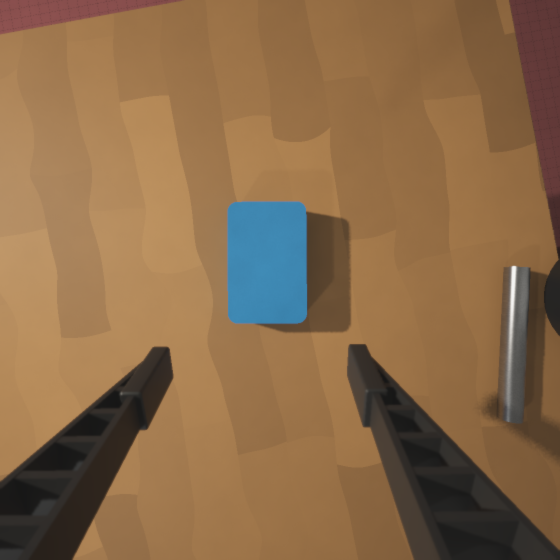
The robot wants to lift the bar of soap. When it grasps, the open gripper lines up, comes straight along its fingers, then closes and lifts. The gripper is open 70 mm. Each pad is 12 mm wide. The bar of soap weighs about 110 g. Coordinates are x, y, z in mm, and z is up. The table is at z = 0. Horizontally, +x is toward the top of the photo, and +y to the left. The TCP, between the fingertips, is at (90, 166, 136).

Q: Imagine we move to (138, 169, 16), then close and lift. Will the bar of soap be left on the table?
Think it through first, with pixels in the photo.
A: Open fingertips: (221, 262) and (313, 261)
Their height above the table: 16 mm
Way in: clear.
The fingers overlap it by 13 mm from their tips.
Width at the pads: 57 mm
Once gripped, the pads press on it head-on.
Weight: about 110 g
Center of mass: (267, 263)
The pads can hold that.
Answer: No.

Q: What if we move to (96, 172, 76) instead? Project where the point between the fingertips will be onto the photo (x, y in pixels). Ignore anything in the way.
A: (257, 327)

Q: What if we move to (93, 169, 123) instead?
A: (254, 348)

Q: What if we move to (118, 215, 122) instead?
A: (151, 290)

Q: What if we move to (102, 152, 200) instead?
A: (305, 371)

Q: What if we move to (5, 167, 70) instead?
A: (265, 480)

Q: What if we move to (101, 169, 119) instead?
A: (257, 328)

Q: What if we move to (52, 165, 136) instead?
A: (263, 457)

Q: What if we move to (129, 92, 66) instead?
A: (390, 271)
